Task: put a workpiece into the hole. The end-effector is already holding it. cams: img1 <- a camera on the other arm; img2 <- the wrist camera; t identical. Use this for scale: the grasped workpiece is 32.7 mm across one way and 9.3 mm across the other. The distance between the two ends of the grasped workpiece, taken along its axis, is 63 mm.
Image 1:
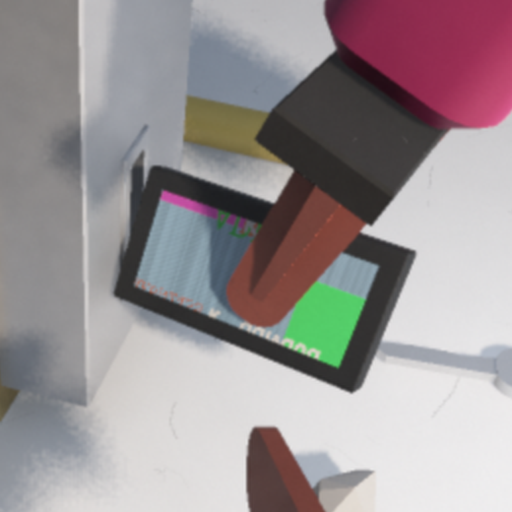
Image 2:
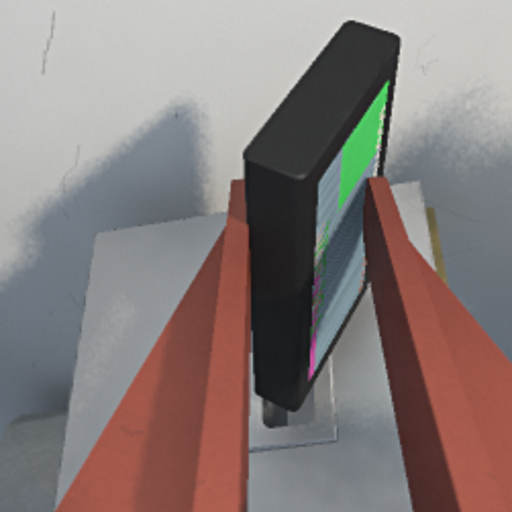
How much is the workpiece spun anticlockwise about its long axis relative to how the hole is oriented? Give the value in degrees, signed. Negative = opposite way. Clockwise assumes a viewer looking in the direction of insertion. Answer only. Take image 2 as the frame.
-29

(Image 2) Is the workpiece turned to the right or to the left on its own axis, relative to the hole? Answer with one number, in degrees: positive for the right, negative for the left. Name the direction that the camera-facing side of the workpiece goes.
-29

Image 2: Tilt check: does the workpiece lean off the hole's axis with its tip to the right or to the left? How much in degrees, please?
12° left

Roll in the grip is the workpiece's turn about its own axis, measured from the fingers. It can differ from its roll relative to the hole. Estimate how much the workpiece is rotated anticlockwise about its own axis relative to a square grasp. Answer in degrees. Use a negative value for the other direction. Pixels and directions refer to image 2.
-29

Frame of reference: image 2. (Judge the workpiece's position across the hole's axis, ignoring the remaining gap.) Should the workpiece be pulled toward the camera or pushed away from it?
pushed

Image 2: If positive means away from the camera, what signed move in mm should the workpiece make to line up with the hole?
+2 mm
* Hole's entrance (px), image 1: (136, 217)
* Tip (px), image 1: (138, 232)
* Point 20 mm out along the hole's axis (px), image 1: (213, 232)
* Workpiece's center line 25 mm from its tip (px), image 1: (229, 266)
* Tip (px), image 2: (313, 335)
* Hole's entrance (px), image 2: (286, 346)
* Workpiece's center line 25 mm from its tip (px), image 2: (318, 257)
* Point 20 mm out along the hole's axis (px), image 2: (262, 290)
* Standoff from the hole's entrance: 3 mm
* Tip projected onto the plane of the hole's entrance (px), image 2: (316, 343)
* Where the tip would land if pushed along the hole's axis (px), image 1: (128, 229)

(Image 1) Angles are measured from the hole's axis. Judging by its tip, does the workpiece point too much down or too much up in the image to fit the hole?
up

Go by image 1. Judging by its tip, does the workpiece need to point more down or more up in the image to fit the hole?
down
